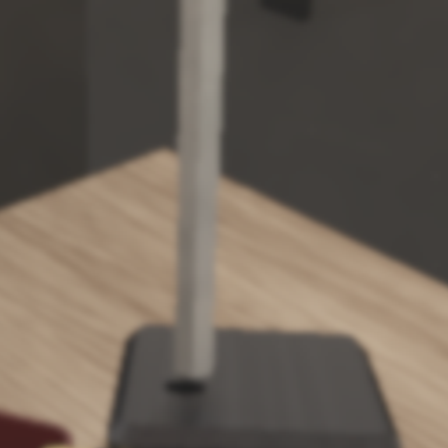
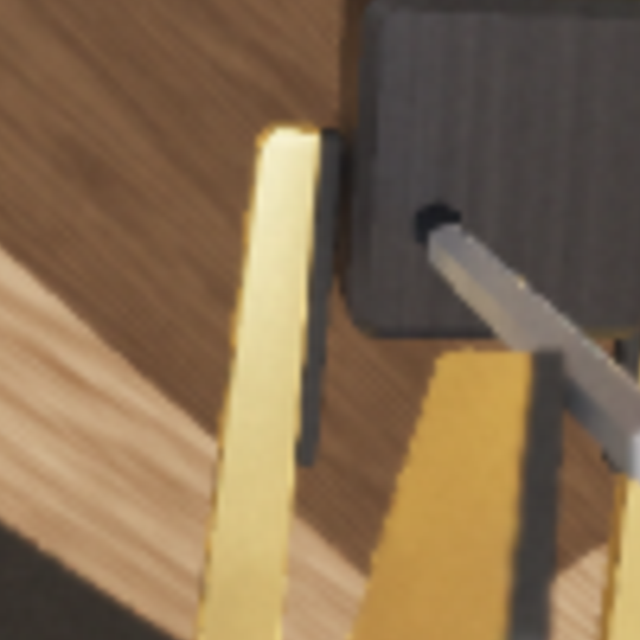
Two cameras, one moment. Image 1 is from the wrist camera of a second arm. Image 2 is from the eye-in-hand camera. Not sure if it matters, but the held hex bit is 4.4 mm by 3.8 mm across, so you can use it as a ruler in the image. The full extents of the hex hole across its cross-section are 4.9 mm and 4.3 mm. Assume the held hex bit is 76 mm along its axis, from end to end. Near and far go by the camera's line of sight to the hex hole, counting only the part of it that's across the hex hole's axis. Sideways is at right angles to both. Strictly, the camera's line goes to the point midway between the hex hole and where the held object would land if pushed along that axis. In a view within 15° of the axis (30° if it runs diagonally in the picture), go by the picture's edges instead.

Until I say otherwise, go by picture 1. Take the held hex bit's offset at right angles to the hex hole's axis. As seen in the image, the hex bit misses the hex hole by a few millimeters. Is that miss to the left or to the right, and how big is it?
To the right, 1 mm
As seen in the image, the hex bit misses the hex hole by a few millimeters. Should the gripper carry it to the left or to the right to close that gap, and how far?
To the left, 1 mm
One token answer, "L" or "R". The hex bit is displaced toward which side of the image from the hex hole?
R
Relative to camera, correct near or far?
Far
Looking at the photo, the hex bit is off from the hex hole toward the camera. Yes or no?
Yes
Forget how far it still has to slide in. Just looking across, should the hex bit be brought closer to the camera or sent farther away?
farther away
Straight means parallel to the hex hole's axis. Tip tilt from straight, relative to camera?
7° toward the camera.
